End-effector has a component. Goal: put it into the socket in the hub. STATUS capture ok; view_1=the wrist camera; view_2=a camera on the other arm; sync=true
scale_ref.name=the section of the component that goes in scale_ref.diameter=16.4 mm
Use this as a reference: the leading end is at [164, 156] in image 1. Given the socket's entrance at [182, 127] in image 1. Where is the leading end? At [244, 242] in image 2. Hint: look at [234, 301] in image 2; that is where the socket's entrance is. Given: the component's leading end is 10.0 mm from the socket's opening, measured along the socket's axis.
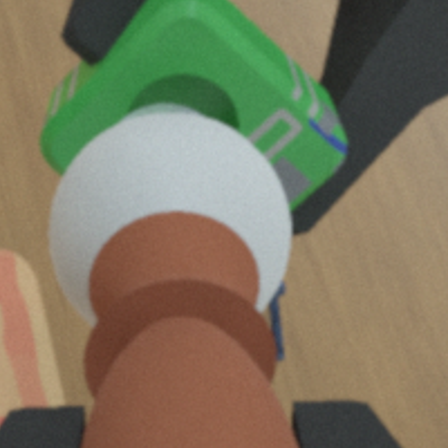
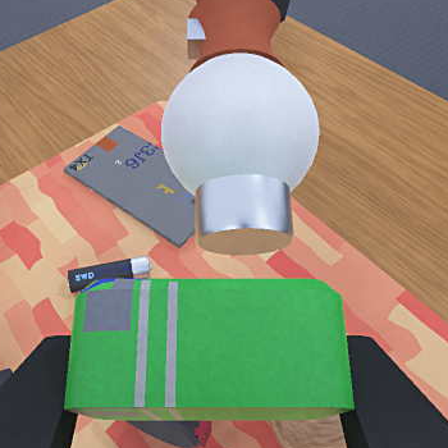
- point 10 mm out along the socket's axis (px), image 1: [184, 157]
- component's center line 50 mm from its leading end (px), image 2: [233, 4]
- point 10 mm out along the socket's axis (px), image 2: [233, 239]
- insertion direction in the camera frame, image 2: [0.00, 0.88, -0.47]
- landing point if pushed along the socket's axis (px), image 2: [246, 303]
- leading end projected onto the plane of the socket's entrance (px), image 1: [163, 126]
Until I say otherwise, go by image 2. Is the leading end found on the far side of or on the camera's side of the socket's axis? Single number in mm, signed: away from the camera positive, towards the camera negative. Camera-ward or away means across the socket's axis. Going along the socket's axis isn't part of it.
2.0
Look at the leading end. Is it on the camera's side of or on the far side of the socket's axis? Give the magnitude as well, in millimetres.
far side, 2.0 mm
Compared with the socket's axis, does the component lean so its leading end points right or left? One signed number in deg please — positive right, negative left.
1
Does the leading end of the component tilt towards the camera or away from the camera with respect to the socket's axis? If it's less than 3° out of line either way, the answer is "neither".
neither
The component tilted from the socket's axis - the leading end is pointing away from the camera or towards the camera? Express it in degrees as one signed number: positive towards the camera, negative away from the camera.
-1
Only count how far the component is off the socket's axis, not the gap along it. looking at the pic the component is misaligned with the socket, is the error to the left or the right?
to the right
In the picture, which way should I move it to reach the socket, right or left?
left
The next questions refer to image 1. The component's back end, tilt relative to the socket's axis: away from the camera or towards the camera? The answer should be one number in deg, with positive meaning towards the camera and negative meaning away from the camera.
0
